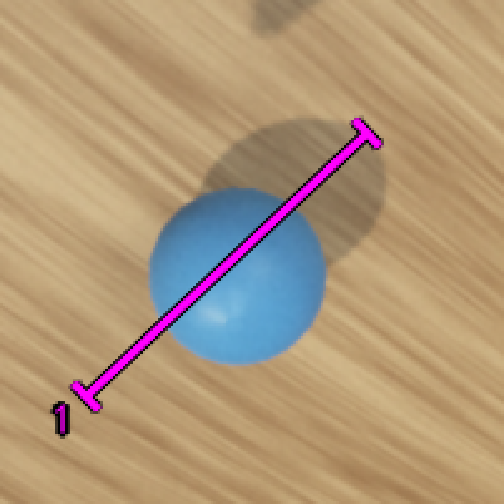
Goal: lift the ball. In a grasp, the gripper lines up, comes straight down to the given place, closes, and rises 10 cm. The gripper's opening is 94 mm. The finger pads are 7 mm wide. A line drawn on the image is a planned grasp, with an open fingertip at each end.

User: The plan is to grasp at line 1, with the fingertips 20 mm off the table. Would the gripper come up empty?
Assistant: No
